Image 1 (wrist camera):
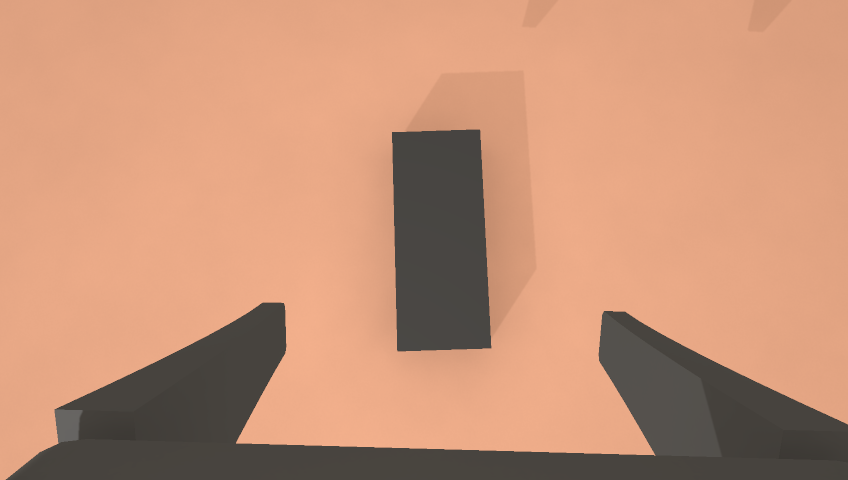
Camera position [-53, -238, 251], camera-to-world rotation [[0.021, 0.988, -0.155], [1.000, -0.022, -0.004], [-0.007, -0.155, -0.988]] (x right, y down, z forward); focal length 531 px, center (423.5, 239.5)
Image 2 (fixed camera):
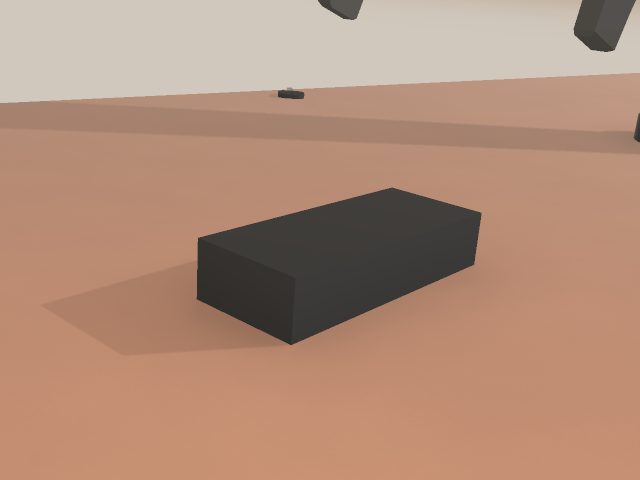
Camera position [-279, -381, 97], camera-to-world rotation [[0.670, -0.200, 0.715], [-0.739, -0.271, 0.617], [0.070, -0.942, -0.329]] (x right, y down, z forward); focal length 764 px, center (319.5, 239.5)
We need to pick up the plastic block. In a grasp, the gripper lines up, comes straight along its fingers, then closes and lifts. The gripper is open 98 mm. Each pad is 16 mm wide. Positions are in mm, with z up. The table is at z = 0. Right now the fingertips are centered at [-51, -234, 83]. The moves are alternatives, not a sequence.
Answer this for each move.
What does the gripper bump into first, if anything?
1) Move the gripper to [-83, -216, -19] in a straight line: The table
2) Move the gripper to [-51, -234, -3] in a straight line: The table
